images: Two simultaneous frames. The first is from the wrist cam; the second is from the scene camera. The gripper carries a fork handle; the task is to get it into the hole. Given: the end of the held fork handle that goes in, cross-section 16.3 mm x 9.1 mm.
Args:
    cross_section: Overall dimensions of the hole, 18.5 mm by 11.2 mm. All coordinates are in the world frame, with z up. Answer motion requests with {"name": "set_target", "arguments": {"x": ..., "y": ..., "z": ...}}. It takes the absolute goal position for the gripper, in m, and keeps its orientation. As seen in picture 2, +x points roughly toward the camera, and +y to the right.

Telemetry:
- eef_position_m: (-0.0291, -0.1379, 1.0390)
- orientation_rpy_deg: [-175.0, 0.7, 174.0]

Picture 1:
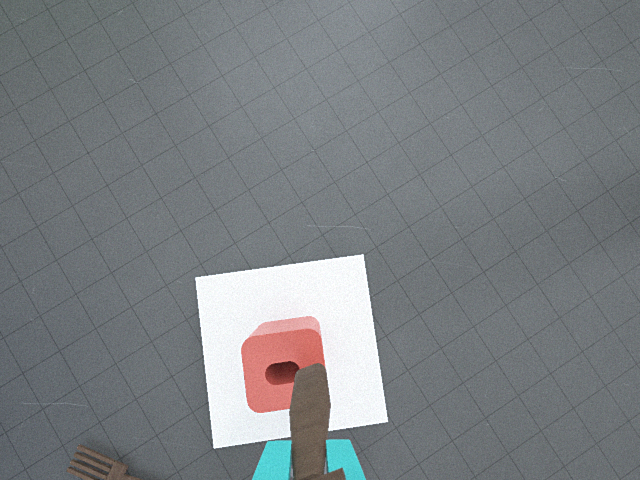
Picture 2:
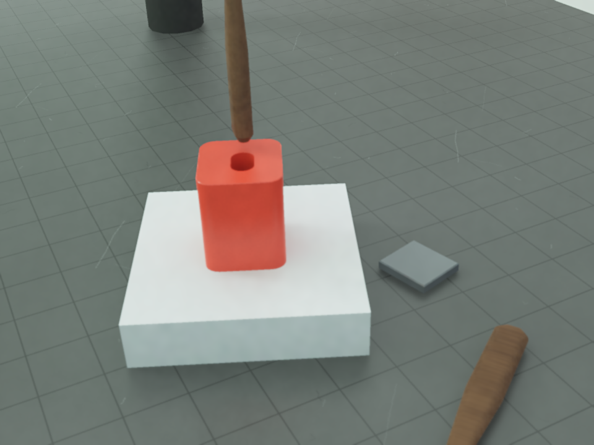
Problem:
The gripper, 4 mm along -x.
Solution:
{"name": "set_target", "arguments": {"x": -0.0331, "y": -0.1379, "z": 1.0390}}
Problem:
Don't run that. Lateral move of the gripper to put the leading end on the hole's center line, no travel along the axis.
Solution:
{"name": "set_target", "arguments": {"x": -0.0143, "y": -0.1379, "z": 1.0390}}
